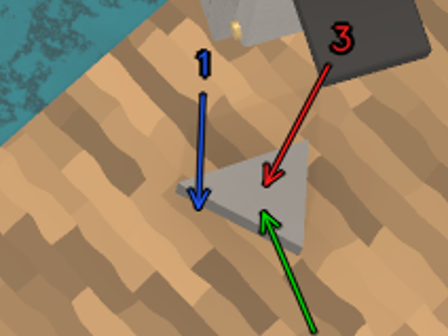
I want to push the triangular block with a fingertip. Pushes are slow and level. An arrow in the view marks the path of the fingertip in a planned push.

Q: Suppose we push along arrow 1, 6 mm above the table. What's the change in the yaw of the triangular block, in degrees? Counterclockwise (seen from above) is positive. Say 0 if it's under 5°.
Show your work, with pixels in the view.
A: The push goes from [203, 94] to [198, 207].
In the view, it goes mostly down.
The center of mass is at [261, 194].
The push's line passes left of the center of mass.
Pushing down, left of the center of mass, turns it counterclockwise.
Answer: 37
